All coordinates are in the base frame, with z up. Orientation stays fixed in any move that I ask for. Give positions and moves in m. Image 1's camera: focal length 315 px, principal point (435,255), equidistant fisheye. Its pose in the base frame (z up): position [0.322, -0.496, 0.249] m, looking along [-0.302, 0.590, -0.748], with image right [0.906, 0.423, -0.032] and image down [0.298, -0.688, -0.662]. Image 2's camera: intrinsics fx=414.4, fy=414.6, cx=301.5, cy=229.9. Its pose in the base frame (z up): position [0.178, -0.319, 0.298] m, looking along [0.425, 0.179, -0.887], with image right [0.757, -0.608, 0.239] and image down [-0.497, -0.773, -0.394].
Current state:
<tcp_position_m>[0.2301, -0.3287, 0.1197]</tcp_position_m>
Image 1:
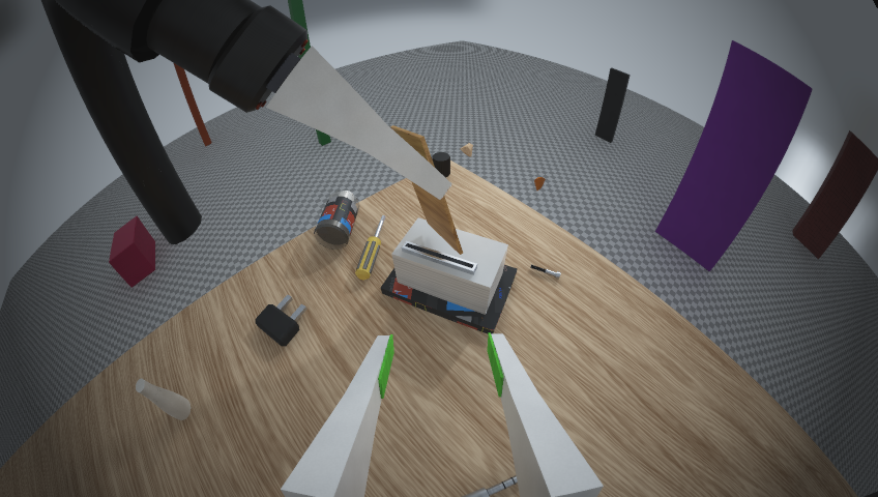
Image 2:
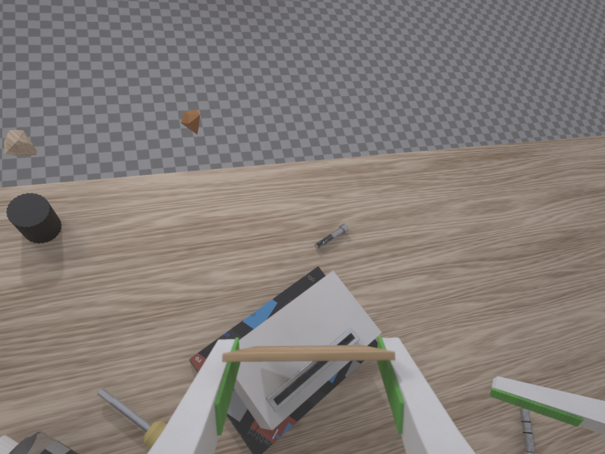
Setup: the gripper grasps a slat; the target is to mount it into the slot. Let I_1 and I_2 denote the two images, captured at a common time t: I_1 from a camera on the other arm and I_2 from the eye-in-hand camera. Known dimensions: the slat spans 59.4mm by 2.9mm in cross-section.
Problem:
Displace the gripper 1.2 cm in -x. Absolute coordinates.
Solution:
[0.2181, -0.3287, 0.1197]
